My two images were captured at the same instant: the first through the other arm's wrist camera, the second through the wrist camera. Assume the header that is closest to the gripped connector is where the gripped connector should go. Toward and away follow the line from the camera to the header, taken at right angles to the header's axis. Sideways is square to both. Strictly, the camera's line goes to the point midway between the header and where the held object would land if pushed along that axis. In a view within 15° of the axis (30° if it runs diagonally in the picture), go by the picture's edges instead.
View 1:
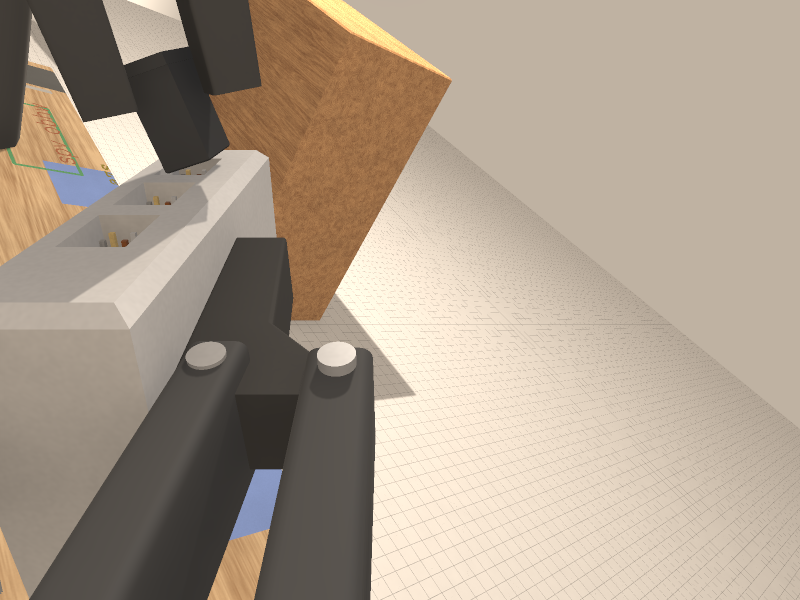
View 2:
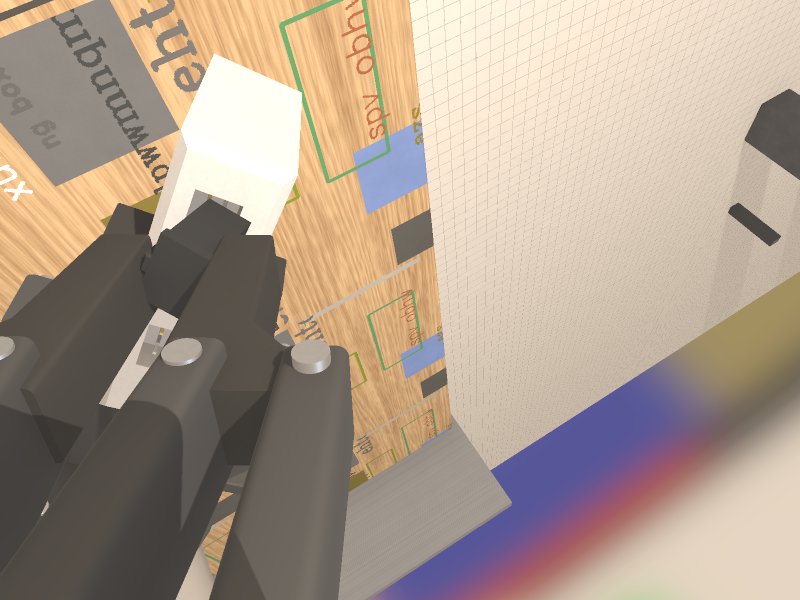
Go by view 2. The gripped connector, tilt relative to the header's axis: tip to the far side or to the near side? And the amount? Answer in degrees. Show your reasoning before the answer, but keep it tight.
Tip at (219, 235)
10 mm back along its center line: (196, 258)
If it were straight, that would be at (212, 266)
The difference has a component of 2.3 px to the near side
At about 4.68 px/mm, that's 2.3 / 4.68 = 0.5 mm
Its back end leans asin(0.5 / 10) = 3° that way, so its tip points to the far side
Final answer: Far side, 3 degrees
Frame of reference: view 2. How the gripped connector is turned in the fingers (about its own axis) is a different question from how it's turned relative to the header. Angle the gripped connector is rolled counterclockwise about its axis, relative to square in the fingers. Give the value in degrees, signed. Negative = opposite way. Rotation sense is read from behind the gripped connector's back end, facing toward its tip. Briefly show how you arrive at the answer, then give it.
Across its tip, its midline runs from (199, 223) to (240, 246)
Square in the fingers, that would run from (198, 234) to (241, 236)
So it's rolled about 30° clockwise
Final answer: -30
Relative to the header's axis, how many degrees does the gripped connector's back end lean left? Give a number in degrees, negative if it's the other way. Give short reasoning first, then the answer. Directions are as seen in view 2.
Tip at (219, 235)
10 mm back along its center line: (196, 258)
If it were straight, that would be at (212, 266)
The difference has a component of 18.1 px left
At about 6.07 px/mm, that's 18.1 / 6.07 = 3.0 mm
Its back end leans asin(3.0 / 10) = 17° that way, so its tip points right
Final answer: +17
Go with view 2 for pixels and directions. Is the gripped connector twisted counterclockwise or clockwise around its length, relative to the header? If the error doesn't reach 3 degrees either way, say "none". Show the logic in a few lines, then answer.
Across its tip, its midline runs from (199, 223) to (240, 246)
Matched to the header, that would run from (199, 224) to (240, 246)
So it's rolled about 2° clockwise
Final answer: none
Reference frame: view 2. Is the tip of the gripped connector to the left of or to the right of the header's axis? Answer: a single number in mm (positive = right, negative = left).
+2.2
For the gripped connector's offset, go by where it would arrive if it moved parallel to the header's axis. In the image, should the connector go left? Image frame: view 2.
Yes
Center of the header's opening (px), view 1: (189, 166)
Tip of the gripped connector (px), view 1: (199, 159)
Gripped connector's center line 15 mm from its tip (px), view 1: (162, 76)
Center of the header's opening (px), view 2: (209, 224)
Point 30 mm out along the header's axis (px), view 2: (182, 330)
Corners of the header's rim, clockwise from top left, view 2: (195, 189), (243, 206), (223, 257), (177, 242)
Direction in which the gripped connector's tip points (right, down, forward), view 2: [0.15, -0.48, 0.86]
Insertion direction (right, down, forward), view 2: [-0.11, -0.62, 0.78]
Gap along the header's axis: 1.4 mm
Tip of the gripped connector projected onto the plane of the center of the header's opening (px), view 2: (220, 231)
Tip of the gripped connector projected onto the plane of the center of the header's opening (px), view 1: (201, 167)
